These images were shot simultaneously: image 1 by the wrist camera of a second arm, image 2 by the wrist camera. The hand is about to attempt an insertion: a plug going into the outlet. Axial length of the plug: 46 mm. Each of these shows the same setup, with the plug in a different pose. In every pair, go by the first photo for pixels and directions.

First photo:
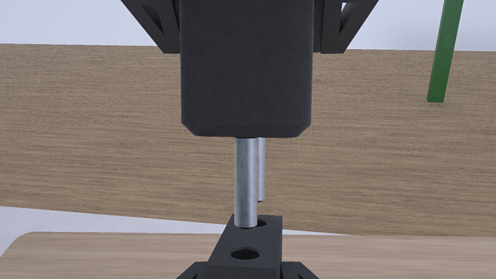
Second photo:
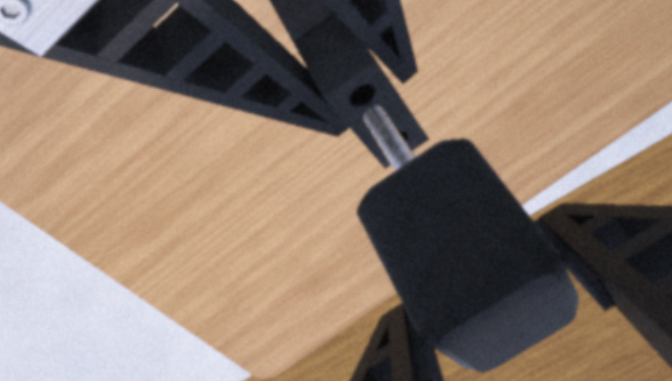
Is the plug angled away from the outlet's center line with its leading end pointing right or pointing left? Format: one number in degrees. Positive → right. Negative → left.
0
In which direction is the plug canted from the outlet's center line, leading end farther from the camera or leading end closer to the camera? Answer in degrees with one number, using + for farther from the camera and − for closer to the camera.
0
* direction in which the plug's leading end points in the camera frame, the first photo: [-0.01, 0.99, 0.12]

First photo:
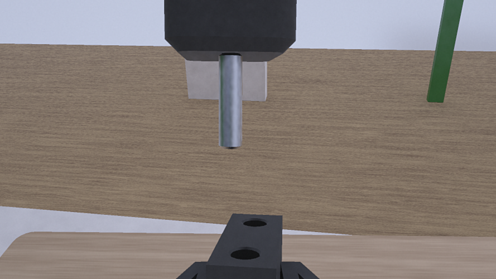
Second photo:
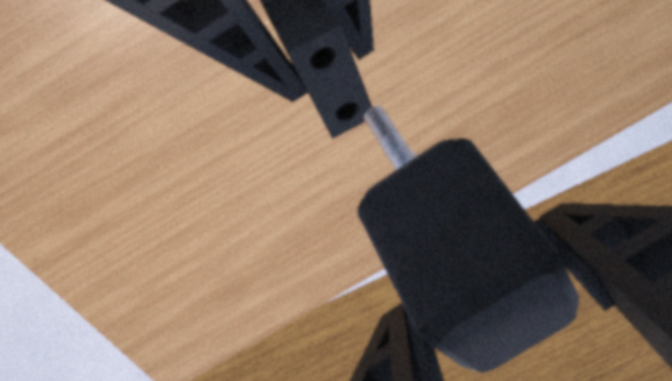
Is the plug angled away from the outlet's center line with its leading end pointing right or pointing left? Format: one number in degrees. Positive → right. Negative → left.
0
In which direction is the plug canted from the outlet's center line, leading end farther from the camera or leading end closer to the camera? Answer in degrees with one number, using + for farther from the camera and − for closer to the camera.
0
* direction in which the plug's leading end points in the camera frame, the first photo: [-0.01, 0.99, 0.12]

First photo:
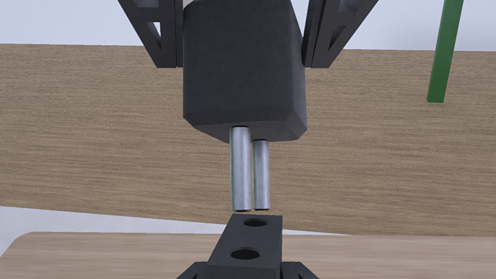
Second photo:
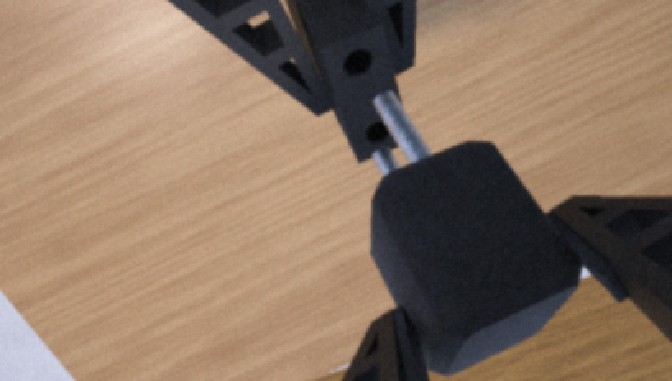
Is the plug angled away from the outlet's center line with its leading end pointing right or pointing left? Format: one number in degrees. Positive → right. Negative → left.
2
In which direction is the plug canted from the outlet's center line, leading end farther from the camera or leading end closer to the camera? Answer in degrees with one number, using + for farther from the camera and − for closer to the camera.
-16
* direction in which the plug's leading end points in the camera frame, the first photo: [0.02, 0.99, -0.15]

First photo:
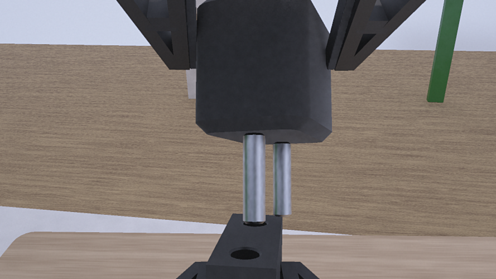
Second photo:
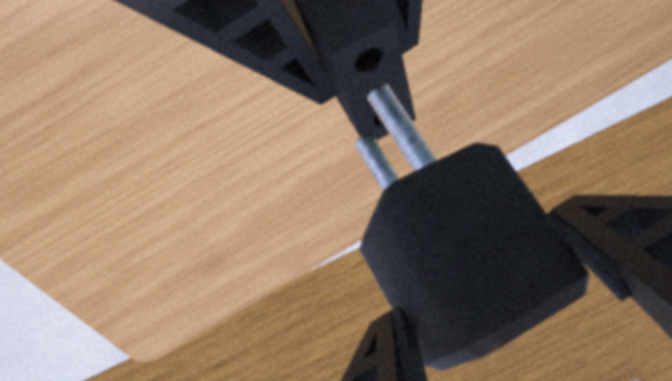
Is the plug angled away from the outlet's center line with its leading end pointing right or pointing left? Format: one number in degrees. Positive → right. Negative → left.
1
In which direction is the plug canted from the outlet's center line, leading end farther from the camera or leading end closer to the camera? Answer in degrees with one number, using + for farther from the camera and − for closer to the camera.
-13
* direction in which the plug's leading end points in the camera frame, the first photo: [0.00, 0.99, -0.10]

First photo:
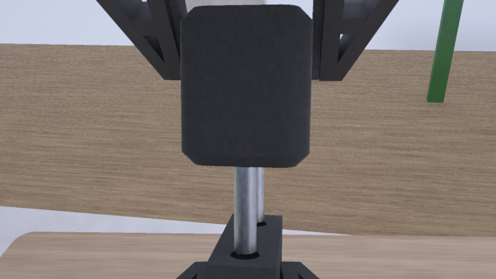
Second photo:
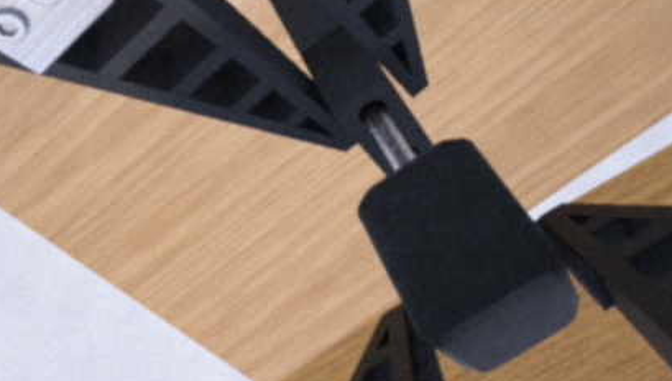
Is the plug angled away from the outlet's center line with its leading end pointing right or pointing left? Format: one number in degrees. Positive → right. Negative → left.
0
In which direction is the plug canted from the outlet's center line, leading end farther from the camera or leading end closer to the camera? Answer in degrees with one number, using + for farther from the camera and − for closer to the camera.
0
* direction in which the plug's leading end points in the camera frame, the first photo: [-0.01, 0.99, 0.12]

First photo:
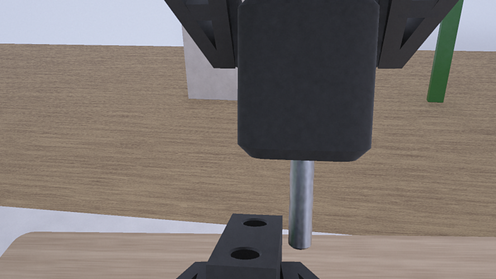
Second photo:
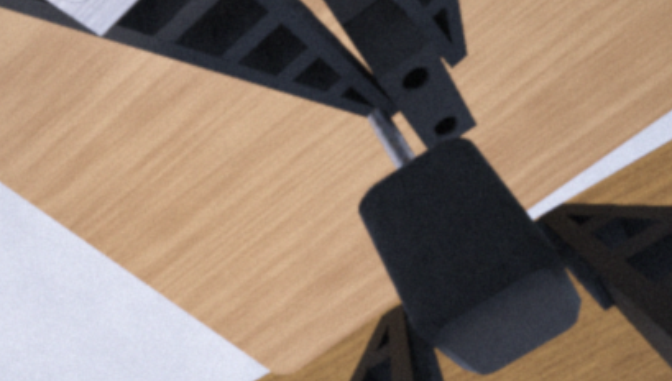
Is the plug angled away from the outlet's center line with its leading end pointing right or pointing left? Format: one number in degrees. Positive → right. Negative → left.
0
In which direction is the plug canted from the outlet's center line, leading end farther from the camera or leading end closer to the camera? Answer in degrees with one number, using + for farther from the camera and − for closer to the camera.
3
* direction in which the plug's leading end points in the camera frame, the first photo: [-0.01, 0.98, 0.17]
